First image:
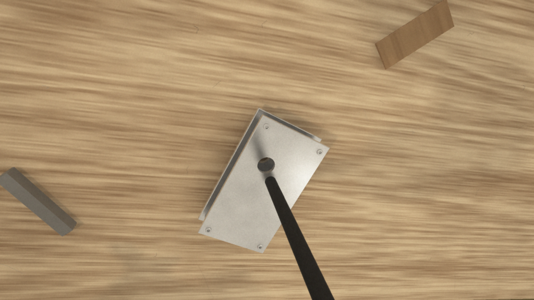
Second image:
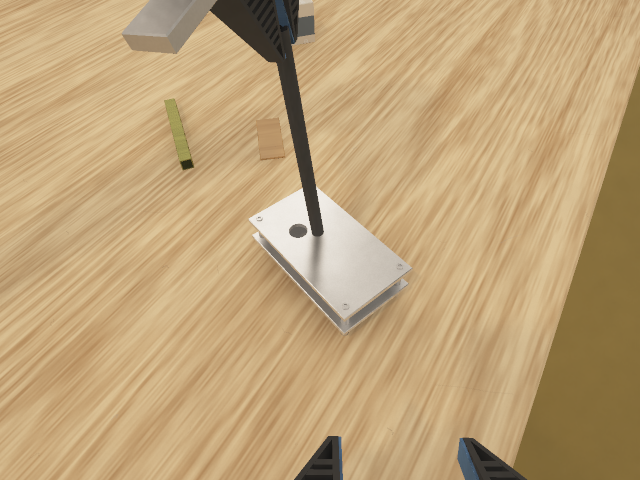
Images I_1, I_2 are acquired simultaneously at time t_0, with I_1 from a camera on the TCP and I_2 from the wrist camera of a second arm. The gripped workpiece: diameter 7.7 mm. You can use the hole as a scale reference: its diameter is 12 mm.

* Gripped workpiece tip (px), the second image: [317, 232]
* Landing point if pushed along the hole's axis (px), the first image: [270, 181]
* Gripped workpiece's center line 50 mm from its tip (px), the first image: [286, 217]
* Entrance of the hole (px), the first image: [266, 165]
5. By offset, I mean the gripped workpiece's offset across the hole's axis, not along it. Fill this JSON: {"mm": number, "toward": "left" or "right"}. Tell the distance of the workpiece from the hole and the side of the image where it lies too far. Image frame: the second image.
{"mm": 12.3, "toward": "right"}
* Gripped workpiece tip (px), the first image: [270, 181]
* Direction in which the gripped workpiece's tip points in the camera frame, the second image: [0.12, 0.64, 0.76]
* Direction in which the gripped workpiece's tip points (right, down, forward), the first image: [-0.17, -0.31, 0.93]
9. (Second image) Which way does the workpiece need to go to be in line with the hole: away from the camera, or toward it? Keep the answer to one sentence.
It needs to go away from the camera.
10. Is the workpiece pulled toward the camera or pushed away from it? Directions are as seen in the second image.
pulled
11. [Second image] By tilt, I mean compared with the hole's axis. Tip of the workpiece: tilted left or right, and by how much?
Right by 5°
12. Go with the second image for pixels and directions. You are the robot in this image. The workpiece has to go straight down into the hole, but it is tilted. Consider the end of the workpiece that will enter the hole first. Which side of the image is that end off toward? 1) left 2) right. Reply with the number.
2
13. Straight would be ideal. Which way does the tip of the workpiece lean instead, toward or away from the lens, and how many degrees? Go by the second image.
Toward the lens, 2°
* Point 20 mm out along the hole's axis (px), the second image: [295, 208]
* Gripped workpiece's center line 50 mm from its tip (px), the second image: [306, 171]
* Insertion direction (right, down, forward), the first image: [-0.19, -0.40, 0.90]
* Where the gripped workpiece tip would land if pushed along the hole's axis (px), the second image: [317, 232]
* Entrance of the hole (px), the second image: [298, 230]
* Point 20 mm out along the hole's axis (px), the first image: [271, 179]
